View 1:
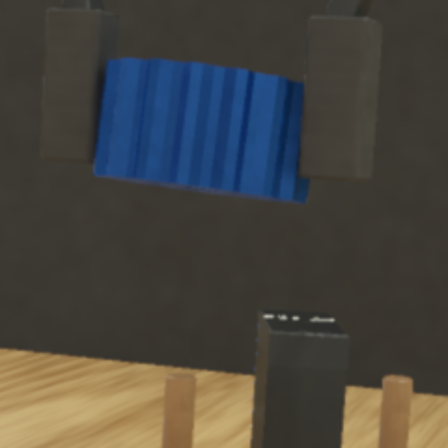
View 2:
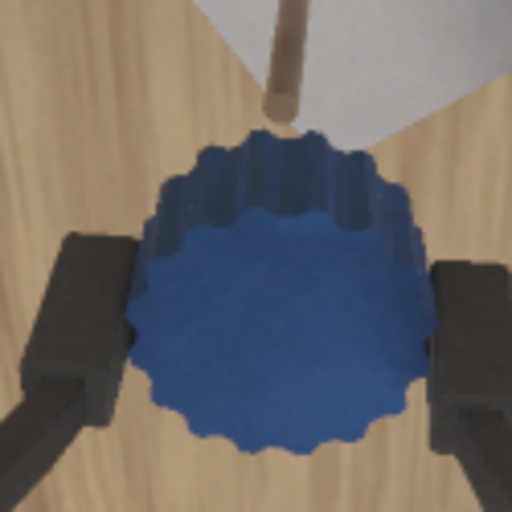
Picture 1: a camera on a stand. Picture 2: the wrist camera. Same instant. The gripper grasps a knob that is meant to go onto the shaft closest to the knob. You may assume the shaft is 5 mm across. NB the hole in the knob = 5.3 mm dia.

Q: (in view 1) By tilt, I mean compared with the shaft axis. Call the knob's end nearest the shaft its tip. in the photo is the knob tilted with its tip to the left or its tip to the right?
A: left

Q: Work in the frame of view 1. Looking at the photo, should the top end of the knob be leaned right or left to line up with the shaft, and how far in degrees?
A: Left, 4.1°

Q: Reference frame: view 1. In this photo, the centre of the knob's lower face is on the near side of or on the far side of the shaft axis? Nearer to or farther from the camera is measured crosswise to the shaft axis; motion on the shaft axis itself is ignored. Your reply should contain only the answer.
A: Near side

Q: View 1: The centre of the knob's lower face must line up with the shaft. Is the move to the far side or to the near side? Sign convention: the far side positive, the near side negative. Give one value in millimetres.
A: 3.0

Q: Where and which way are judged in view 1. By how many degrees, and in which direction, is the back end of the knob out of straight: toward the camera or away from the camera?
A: 2.9°, away from the camera

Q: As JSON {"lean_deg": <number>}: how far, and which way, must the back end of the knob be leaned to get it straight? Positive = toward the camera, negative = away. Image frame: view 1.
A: {"lean_deg": 2.9}
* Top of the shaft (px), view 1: (181, 375)
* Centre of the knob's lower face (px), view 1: (199, 189)
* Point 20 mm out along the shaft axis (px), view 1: (188, 249)
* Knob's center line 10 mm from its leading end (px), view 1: (208, 125)
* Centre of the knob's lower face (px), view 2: (282, 253)
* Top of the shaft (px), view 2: (280, 110)
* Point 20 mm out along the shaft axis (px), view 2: (270, 190)
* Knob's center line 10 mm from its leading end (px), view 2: (281, 301)
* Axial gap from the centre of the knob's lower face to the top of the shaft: 29.7 mm
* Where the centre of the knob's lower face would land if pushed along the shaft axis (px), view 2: (295, 126)
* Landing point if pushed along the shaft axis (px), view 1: (188, 378)

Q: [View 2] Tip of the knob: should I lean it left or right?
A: Right.

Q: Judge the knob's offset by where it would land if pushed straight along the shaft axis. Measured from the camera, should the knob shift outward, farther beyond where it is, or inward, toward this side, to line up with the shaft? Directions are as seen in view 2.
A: Inward

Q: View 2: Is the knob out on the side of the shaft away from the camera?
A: Yes
